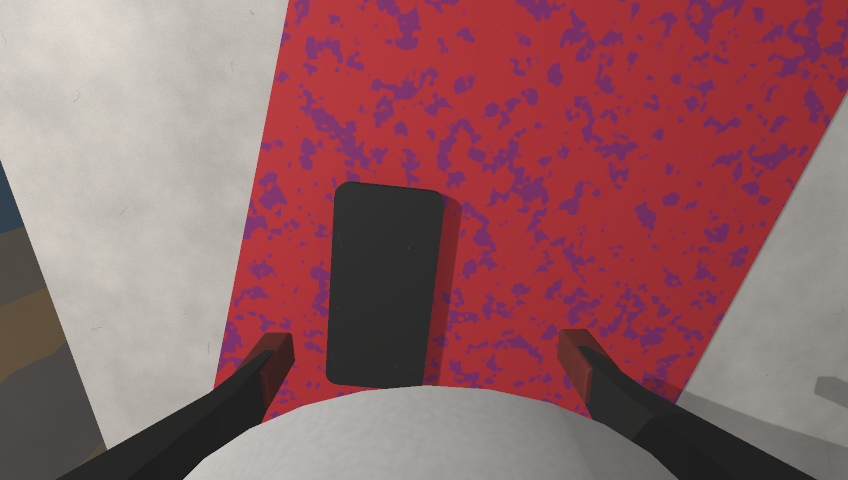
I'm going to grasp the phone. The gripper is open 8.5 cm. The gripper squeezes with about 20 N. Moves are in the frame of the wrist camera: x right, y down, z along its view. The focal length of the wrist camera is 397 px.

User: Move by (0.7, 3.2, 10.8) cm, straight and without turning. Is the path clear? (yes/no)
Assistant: yes

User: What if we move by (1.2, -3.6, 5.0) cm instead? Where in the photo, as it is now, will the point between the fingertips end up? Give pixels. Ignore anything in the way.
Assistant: (451, 236)

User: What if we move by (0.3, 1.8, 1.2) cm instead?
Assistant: (433, 388)

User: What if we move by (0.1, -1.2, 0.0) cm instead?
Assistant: (428, 308)

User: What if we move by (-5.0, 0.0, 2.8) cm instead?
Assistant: (297, 326)
